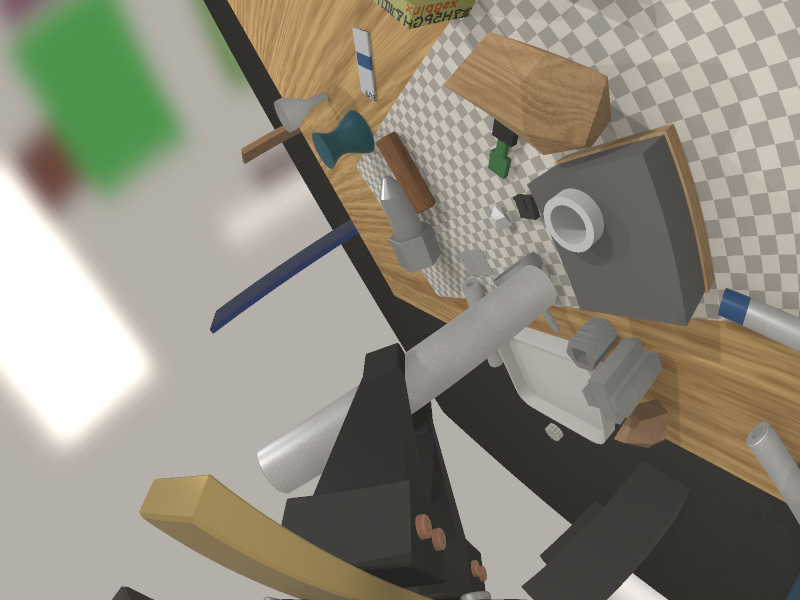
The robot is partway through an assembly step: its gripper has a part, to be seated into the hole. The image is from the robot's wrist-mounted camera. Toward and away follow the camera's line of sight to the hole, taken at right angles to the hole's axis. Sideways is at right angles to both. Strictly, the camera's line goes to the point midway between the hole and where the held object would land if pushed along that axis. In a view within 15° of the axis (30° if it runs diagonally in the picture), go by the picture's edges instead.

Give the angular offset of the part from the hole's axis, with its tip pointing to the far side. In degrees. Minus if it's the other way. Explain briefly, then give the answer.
If it were straight, the part would be seen about 57° from end-on
It's seen about 58° from end-on
Its rear end leans 58 - 57 = 1° to the far side, so its tip points to the near side
Answer: -1

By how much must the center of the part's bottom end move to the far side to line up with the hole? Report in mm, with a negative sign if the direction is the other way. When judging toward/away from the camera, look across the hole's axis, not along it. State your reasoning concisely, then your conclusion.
Tip at (538, 285), hole at (567, 225)
Gap along the axis ≈ 29.5 mm
Pushed straight in, it lands at (577, 249)
Its miss has a component of 8.5 px to the far side
Scale that way ≈ 1.46 px/mm
Offset = 8.5 / 1.46 = 5.8 mm
Answer: -5.8

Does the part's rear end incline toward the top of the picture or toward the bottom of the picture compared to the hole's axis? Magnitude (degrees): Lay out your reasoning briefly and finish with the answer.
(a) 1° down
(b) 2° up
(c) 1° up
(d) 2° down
Tip at (538, 285)
50 mm back along its center line: (443, 358)
If it were straight, that would be at (447, 362)
The difference has a component of 5.7 px toward the top of the picture
At about 2.75 px/mm, that's 5.7 / 2.75 = 2.1 mm
Its rear end leans asin(2.1 / 50) = 2° that way, so its tip points toward the bottom of the picture
Answer: b
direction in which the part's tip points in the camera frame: [0.82, -0.54, 0.20]
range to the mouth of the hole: 15.8 cm
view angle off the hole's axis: 47°
